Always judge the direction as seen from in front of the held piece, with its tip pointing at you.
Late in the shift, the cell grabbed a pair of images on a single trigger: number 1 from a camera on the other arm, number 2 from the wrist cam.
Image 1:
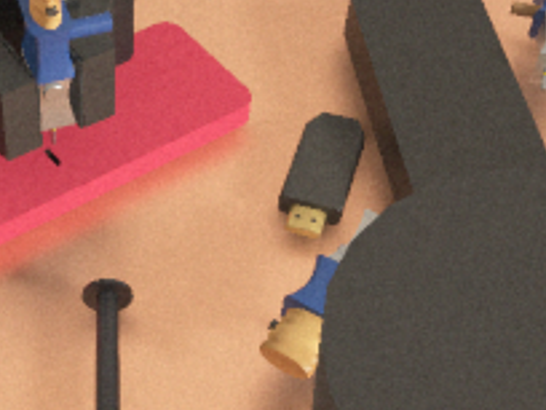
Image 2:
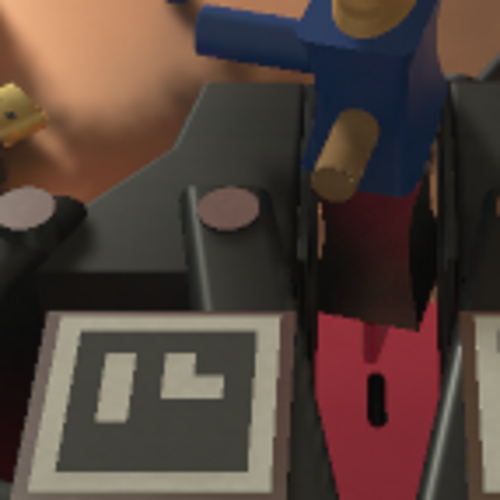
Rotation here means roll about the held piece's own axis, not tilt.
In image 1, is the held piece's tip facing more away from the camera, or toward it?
Away

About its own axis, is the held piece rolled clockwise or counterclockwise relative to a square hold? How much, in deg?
15° counterclockwise
